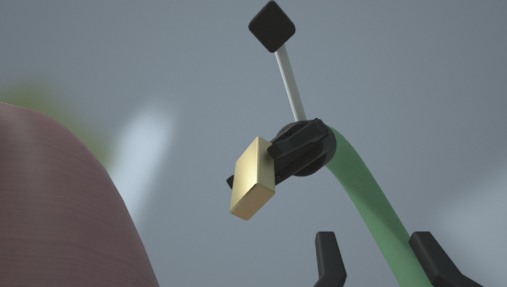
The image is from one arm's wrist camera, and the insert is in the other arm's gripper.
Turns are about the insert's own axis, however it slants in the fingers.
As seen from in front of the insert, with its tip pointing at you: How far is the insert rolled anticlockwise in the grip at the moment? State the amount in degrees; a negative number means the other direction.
11
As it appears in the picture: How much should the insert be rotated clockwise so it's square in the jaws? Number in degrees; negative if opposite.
11
